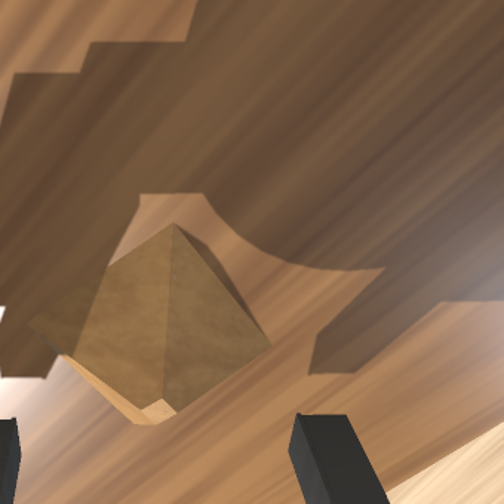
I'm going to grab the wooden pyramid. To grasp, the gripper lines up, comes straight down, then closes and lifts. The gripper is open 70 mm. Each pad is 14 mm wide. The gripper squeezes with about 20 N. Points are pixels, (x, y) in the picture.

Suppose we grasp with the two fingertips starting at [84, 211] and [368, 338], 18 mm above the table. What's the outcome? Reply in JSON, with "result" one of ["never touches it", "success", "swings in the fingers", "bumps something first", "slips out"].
{"result": "never touches it"}
